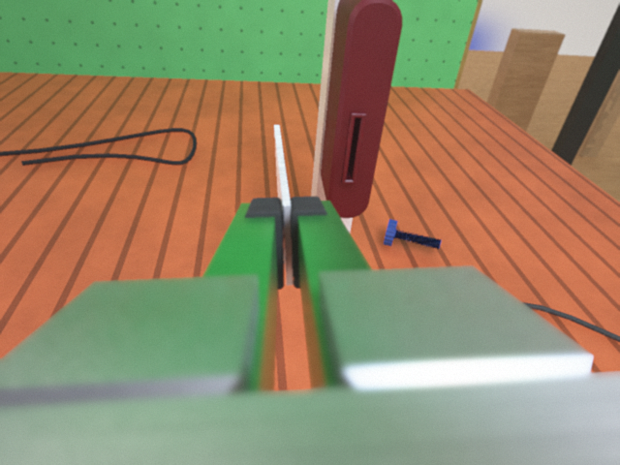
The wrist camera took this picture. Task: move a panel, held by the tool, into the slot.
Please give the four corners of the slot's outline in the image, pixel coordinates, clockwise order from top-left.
(355, 118), (361, 118), (352, 180), (346, 180)
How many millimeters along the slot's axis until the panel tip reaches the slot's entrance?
4.2 mm
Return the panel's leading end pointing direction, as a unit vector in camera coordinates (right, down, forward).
[-0.11, -0.55, 0.83]
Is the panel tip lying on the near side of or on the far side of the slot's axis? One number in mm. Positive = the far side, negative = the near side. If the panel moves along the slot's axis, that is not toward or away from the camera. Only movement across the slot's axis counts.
-7.4
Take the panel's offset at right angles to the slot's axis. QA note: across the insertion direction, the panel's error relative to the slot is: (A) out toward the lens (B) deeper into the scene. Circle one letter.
A
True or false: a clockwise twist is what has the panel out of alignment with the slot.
False
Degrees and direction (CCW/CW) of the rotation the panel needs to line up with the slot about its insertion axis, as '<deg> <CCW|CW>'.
4 CW
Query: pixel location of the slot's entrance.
(353, 151)
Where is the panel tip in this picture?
(278, 157)
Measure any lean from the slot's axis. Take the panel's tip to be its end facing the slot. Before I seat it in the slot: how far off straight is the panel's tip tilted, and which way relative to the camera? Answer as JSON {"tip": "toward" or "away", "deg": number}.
{"tip": "away", "deg": 3}
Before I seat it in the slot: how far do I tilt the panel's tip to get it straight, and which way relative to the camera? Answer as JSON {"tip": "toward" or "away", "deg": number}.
{"tip": "toward", "deg": 3}
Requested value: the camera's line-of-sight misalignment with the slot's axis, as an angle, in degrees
28 degrees
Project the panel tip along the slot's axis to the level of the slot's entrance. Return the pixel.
(278, 153)
